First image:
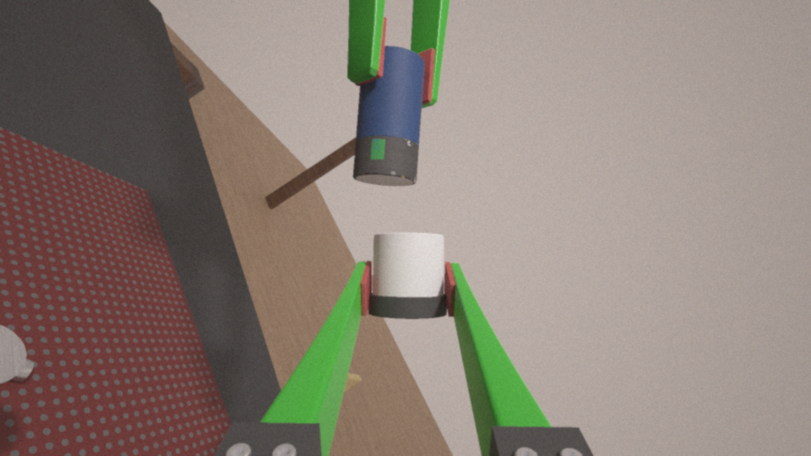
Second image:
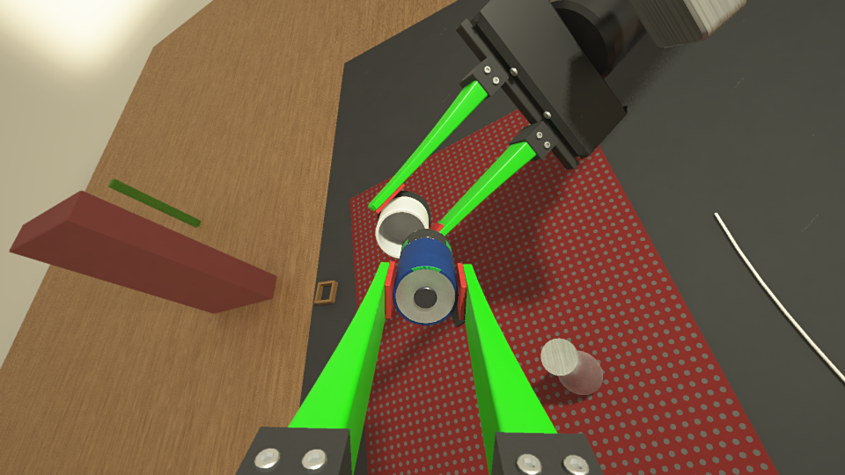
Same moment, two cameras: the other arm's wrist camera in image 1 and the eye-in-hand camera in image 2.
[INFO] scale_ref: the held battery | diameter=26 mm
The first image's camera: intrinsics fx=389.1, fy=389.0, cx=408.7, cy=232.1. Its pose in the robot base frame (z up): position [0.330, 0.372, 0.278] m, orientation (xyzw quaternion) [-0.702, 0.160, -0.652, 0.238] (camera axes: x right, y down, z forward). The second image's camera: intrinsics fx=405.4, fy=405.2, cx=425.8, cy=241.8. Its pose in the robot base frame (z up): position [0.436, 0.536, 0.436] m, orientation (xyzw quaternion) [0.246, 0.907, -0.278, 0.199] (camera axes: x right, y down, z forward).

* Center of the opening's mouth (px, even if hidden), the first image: (408, 235)
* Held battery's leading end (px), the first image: (384, 180)
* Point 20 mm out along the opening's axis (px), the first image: (409, 189)
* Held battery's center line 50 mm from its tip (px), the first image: (393, 61)
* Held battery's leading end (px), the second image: (426, 252)
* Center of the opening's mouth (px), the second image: (402, 234)
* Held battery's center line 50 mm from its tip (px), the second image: (425, 296)
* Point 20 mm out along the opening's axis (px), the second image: (400, 248)
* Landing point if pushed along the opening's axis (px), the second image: (426, 237)
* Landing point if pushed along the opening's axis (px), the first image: (383, 233)
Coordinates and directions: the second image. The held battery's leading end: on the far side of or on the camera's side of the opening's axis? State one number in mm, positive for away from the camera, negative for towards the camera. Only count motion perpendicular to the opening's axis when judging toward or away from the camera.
0.6
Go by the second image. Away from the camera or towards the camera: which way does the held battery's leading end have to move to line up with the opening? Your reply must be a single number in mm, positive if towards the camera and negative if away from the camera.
0.6
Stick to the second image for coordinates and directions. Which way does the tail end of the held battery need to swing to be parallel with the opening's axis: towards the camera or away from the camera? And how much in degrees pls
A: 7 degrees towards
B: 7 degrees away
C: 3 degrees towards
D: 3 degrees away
D
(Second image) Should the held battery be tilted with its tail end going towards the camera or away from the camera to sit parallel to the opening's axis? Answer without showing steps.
Away
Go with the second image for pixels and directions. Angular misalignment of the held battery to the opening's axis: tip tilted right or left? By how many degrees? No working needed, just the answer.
Right, 1 degree
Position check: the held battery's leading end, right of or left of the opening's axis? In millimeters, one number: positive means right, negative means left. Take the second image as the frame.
13.5
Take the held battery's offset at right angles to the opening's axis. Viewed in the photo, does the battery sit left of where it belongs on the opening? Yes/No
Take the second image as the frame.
No
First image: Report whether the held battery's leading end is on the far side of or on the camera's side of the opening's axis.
Camera's side
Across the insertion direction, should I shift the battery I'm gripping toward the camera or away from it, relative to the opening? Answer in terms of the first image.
I should shift it away from the camera.
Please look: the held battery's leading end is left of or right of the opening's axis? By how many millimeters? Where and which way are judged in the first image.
Left, 10.5 mm
